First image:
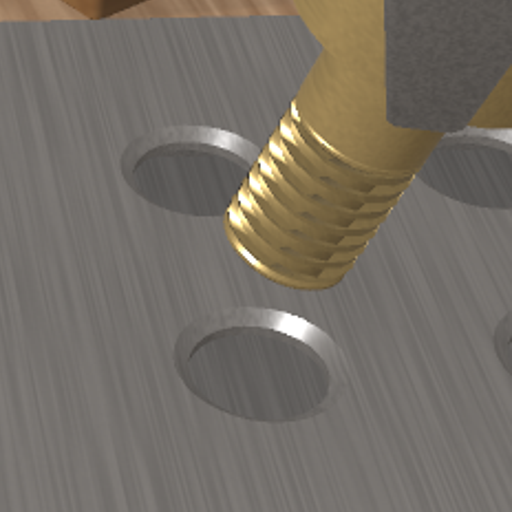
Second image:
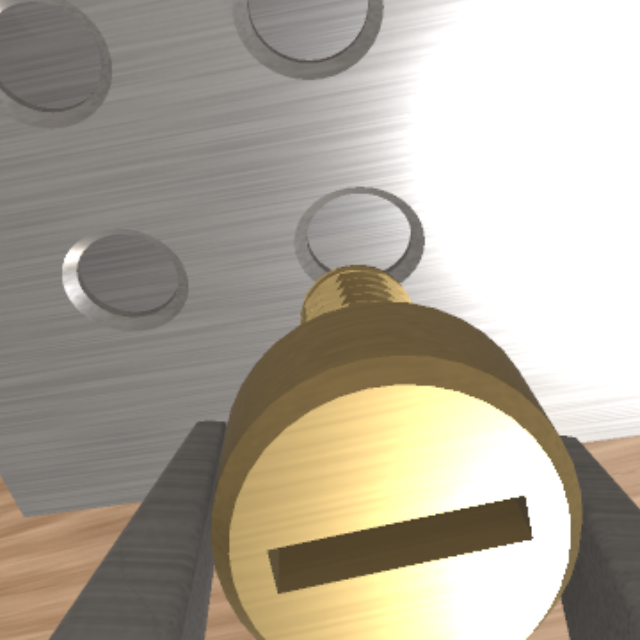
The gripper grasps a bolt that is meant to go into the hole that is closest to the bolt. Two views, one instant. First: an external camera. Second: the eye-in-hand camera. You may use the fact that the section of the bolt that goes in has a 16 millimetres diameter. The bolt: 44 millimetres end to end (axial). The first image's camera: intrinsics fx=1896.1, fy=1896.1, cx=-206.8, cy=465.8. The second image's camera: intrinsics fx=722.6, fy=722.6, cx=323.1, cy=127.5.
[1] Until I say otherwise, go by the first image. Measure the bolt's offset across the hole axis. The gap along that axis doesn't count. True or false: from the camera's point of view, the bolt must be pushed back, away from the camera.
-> False
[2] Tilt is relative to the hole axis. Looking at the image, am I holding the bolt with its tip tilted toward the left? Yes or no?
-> Yes
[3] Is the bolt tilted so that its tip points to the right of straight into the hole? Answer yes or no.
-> no
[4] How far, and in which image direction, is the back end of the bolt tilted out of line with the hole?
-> 17° to the right
